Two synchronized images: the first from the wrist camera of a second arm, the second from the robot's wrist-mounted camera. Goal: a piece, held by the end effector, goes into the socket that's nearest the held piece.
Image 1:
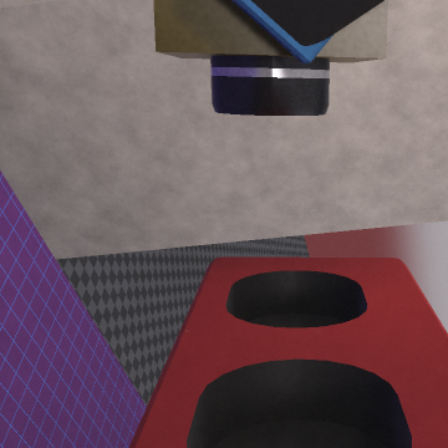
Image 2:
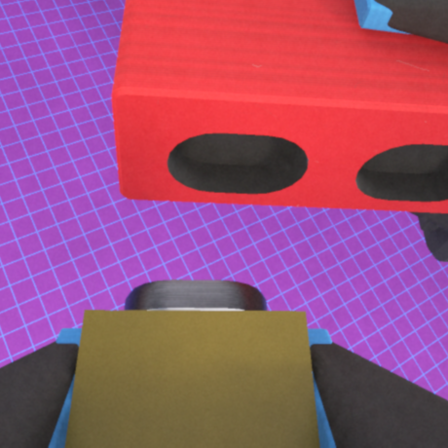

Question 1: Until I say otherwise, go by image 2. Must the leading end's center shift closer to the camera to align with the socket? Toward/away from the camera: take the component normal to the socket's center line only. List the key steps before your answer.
Image 2: leading end at [196, 298], socket at [237, 165]
Image 1: leading end at [270, 111], socket at [297, 295]
Let g be the gap along the axis, d the offset away from image 2's camera, and s the offset to the right in image 2
s ≈ -8.6 mm
In image 2 it looks 24.9 mm out along the axis: 0.81 g + 0.58 d + 0.03 s = 24.9
In image 1 it looks -4.5 mm across the axis (right is positive): -0.99 d + 0.11 s = -4.5
Solving: g = 28.5 mm, d = 3.6 mm
Answer: yes
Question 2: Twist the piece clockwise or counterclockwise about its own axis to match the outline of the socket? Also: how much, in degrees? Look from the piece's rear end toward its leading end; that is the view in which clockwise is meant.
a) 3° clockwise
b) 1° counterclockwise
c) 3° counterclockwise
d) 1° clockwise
a
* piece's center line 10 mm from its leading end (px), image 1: [270, 46]
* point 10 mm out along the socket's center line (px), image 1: [297, 234]
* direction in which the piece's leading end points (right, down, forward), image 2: [-0.01, -0.80, 0.60]
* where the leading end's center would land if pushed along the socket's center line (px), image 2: [198, 175]
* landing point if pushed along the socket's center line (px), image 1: [270, 281]
